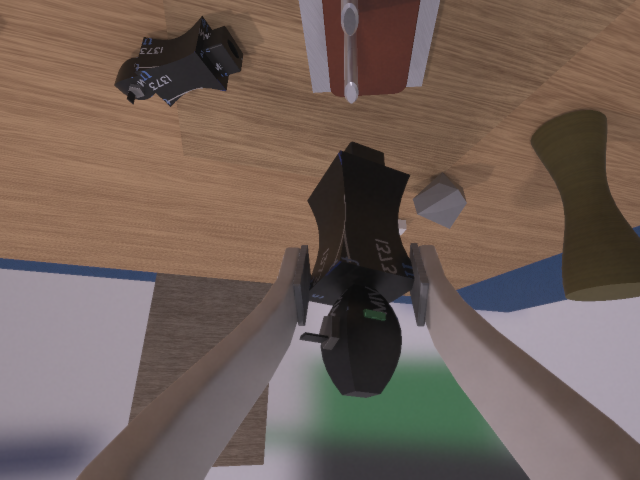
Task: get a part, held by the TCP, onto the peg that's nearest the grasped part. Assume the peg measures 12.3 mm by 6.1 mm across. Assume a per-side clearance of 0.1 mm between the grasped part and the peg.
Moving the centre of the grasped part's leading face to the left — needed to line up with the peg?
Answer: yes

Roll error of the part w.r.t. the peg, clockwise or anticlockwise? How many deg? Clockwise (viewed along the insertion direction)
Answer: 29 deg clockwise

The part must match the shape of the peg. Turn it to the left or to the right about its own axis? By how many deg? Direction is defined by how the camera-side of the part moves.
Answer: 29 deg left

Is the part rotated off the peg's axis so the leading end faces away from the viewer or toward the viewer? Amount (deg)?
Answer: 11 deg away

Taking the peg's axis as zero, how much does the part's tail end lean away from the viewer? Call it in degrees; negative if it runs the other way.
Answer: -11

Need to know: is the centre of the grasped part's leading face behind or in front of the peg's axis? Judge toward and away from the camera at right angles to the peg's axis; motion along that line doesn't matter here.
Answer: behind

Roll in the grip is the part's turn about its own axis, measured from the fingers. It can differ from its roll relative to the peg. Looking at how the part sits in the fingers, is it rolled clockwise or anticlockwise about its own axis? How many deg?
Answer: 29 deg clockwise

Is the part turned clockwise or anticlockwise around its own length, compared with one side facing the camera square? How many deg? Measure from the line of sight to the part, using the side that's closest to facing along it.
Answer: 29 deg clockwise

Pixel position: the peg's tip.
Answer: (351, 94)

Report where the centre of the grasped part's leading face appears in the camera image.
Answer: (355, 164)

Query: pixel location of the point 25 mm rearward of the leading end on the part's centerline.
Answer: (356, 213)

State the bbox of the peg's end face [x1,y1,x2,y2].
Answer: [346, 85, 356, 103]

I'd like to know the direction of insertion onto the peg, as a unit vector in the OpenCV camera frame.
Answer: [0.02, -0.93, 0.37]

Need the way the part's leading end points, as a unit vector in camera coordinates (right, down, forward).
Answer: [0.03, -0.85, 0.53]

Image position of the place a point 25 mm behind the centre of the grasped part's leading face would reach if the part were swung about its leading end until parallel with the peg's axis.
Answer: (356, 219)

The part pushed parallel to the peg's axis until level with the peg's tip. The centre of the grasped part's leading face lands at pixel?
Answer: (354, 102)
